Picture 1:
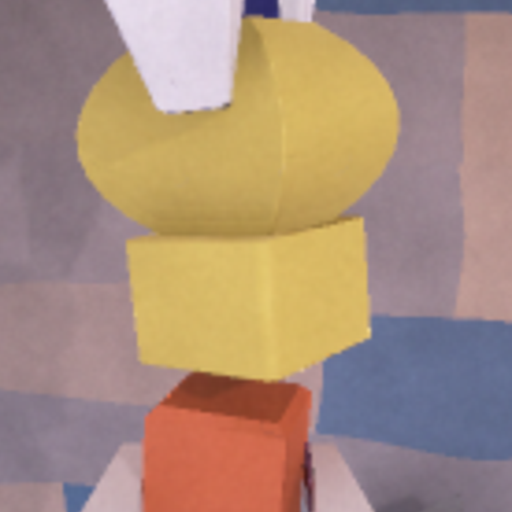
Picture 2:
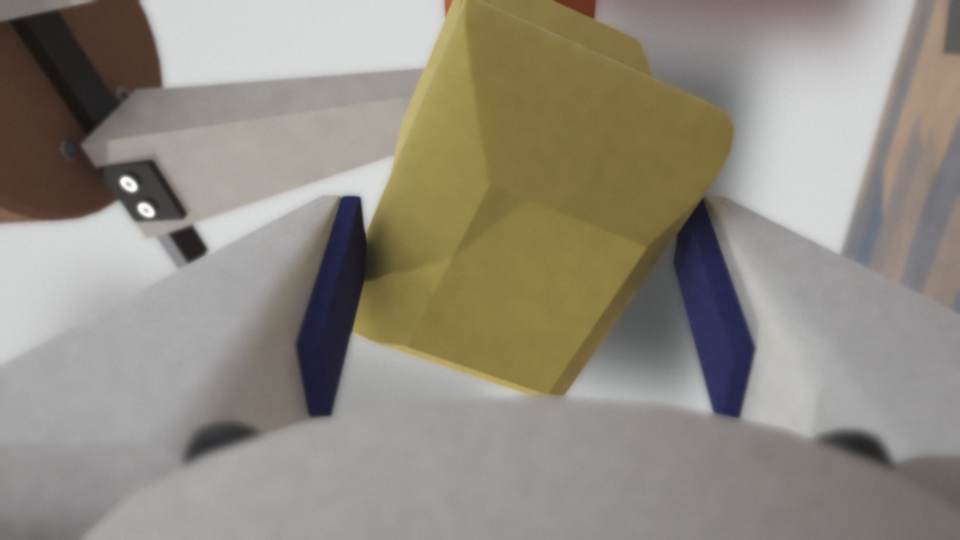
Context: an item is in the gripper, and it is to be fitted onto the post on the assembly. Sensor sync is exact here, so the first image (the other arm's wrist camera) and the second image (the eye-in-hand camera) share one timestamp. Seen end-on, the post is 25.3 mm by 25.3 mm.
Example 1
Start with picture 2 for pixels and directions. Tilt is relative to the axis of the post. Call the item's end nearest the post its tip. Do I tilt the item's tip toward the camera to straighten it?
Yes.

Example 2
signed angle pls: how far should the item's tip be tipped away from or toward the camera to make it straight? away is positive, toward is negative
-9°

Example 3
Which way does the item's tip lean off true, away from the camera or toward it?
Away

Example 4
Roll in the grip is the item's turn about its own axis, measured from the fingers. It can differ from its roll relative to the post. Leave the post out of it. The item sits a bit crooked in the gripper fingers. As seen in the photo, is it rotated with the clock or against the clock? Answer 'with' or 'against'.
with

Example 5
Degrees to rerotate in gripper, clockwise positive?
-24°

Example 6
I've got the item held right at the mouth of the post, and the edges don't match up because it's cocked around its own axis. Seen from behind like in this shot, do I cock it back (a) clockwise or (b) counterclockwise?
b

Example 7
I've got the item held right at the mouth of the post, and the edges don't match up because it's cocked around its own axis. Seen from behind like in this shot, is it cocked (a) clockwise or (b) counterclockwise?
a

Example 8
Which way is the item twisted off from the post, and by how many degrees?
Clockwise, 24°

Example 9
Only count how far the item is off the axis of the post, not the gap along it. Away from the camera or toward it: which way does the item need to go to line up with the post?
toward
